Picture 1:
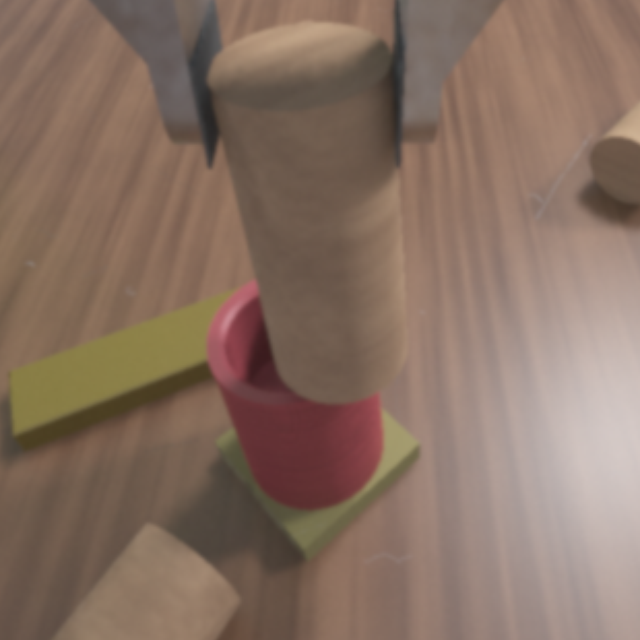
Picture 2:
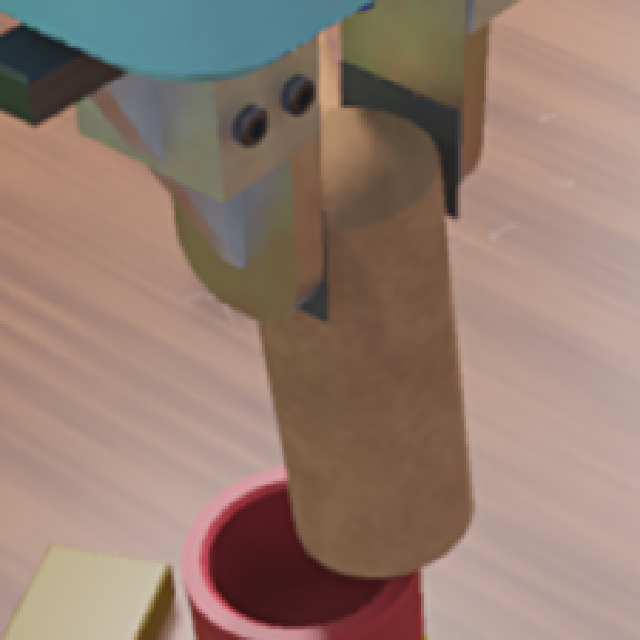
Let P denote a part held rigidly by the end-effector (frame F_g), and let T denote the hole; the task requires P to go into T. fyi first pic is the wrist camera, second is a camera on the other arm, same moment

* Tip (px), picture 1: (341, 347)
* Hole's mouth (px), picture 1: (289, 331)
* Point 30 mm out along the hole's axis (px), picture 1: (265, 230)
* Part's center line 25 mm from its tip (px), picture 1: (328, 257)
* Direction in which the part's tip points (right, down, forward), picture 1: [0.07, 0.78, 0.63]
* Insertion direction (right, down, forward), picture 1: [0.07, 0.73, 0.68]
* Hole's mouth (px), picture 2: (301, 550)
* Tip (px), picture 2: (385, 510)
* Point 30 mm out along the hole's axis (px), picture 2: (283, 409)
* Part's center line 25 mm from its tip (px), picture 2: (367, 388)
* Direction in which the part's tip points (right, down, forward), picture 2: [0.02, 0.73, 0.68]
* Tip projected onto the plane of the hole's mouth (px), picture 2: (386, 523)
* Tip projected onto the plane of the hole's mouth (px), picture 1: (342, 355)
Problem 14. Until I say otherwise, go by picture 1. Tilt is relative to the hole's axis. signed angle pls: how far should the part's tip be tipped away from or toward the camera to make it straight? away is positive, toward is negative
+4°
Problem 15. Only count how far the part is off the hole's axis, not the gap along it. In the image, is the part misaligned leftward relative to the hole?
No
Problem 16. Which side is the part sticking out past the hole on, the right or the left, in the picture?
right
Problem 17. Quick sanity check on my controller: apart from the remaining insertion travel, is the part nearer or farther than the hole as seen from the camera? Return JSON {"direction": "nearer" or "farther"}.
{"direction": "nearer"}
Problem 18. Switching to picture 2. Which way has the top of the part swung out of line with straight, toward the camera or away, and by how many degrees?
Away from the camera, 3°
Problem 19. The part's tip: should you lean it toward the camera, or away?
away
